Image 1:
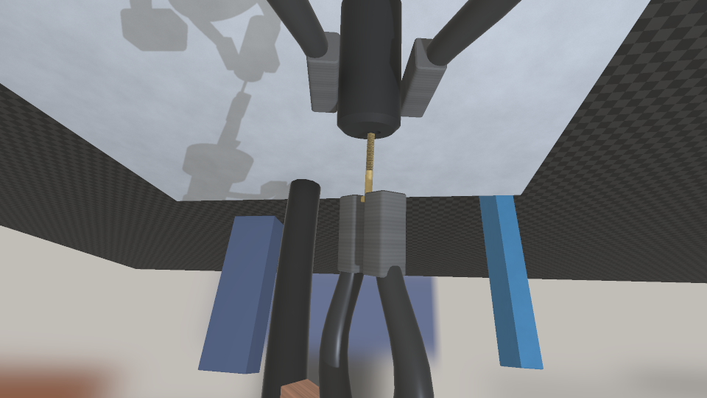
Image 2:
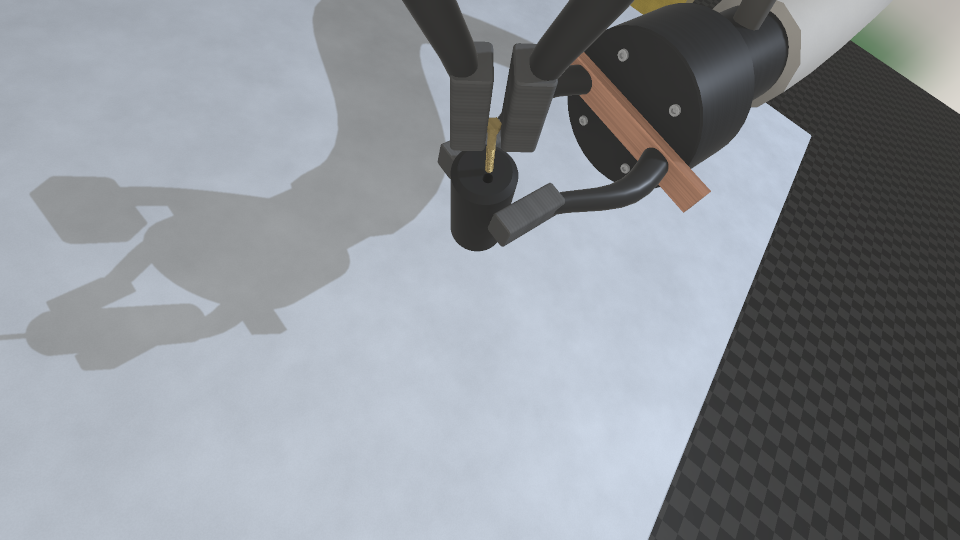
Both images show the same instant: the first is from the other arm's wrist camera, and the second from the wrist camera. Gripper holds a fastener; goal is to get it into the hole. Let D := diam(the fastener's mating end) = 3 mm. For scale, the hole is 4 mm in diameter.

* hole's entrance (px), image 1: x=375, y=132
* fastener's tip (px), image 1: x=371, y=134
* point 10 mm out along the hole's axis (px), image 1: x=375, y=156
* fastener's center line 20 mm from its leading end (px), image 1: x=368, y=184
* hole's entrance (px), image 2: x=487, y=178
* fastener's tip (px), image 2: x=489, y=169
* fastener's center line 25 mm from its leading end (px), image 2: x=492, y=127
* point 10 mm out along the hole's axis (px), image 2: x=490, y=163
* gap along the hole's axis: 1 mm
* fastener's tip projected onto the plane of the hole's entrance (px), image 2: x=488, y=171
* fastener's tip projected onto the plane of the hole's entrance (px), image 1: x=371, y=130
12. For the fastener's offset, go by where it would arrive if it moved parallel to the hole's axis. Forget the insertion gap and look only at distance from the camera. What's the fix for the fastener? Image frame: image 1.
Move it away from the camera.
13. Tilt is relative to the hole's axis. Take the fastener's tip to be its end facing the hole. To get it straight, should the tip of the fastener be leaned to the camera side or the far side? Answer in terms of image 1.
Lean it 2° to the far side.
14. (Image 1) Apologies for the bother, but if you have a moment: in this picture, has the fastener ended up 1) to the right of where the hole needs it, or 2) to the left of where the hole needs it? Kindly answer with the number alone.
2
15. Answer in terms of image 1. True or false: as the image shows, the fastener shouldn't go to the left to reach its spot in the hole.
True
